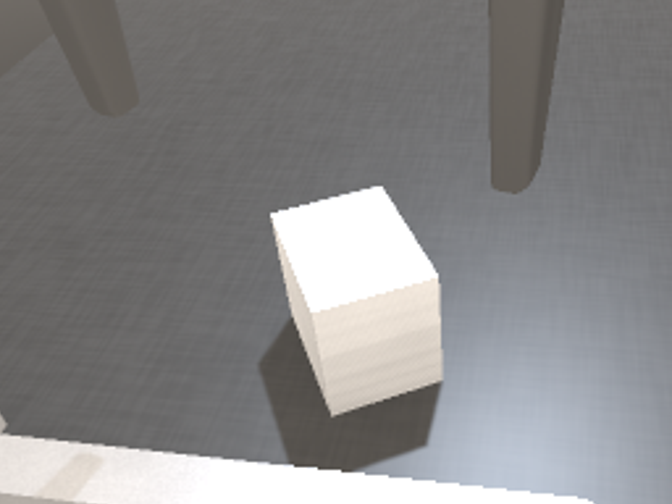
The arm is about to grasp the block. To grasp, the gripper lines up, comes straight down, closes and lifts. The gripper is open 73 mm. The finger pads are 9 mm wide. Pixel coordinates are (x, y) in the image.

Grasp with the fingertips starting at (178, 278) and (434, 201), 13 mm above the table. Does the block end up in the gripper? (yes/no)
no
